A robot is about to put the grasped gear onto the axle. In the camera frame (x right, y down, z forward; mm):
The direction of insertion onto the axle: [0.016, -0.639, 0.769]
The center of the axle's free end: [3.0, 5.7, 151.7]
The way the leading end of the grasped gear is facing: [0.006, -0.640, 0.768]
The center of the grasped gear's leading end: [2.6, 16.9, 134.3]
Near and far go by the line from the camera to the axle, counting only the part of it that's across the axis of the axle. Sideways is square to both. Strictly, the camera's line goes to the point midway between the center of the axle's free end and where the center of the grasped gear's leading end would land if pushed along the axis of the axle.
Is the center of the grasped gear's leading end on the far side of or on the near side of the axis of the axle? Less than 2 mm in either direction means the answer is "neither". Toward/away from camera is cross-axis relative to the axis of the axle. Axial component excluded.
Near side

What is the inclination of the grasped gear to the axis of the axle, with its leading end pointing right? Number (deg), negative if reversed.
-1

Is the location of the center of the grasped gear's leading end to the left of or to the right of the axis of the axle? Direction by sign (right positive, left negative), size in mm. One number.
-0.1

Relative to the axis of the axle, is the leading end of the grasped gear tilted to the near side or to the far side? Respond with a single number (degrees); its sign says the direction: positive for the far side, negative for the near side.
0
